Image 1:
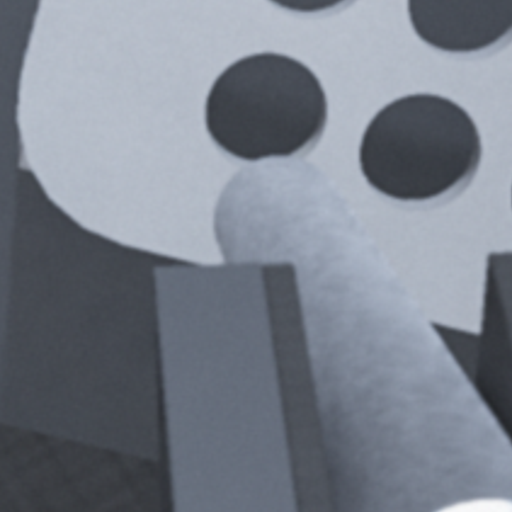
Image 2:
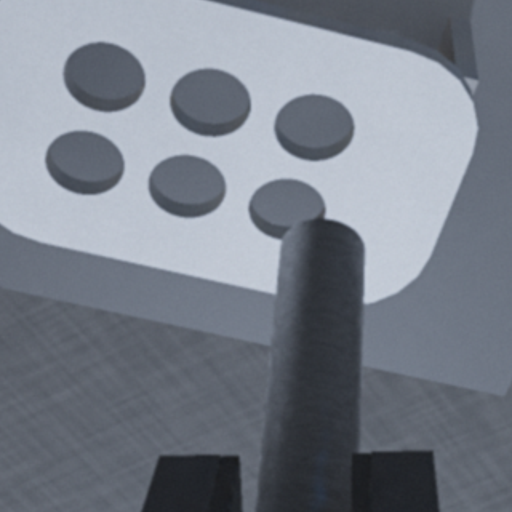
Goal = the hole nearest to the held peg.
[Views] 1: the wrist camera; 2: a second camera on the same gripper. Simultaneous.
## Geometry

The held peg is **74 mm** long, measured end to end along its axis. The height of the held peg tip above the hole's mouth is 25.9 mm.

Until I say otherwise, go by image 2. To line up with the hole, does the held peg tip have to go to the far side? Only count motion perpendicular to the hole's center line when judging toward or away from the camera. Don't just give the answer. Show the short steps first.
Image 2: leading end at (323, 243), hole at (314, 128)
Image 1: leading end at (277, 217), hole at (266, 112)
Let g be the gap along the axis, d the offset away from image 2's camera, and s the offset to the right in image 2
s ≈ 1.5 mm
In image 2 it looks 13.3 mm out along the axis: 0.56 g + 0.83 d - 0.01 s = 13.3
In image 1 it looks 7.6 mm out along the axis: 0.27 g - 0.89 d - 0.36 s = 7.6
Solving: g = 25.8 mm, d = -1.3 mm
Final answer: yes
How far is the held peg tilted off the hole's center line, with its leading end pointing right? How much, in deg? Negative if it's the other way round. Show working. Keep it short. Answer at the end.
Leading end at (323, 243)
30 mm back along its center line: (311, 445)
If it were straight, that would be at (318, 431)
The difference has a component of 7.0 px left
At about 10.08 px/mm, that's 7.0 / 10.08 = 0.7 mm
Its tail end leans asin(0.7 / 30) = 1° that way, so its leading end points right
Final answer: 1
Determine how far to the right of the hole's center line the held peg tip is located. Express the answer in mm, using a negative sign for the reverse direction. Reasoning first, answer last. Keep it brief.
Leading end at (323, 243), hole at (314, 128)
Gap along the axis ≈ 25.9 mm
Pushed straight in, it lands at (326, 120)
Its miss has a component of 11.6 px right
Scale that way ≈ 7.69 px/mm
Offset = 11.6 / 7.69 = 1.5 mm
Final answer: 1.5
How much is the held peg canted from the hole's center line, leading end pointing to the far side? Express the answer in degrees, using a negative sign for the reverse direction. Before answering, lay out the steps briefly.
If it were straight, the held peg would be seen about 38° from end-on
It's seen about 42° from end-on
Its tail end leans 42 - 38 = 4° to the far side, so its leading end points to the near side
Final answer: -4
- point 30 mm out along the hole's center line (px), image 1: (304, 216)
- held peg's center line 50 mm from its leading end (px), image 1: (394, 438)
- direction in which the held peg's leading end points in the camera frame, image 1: [-0.06, -0.22, 0.97]
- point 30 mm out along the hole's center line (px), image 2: (309, 274)
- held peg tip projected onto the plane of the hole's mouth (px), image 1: (248, 127)
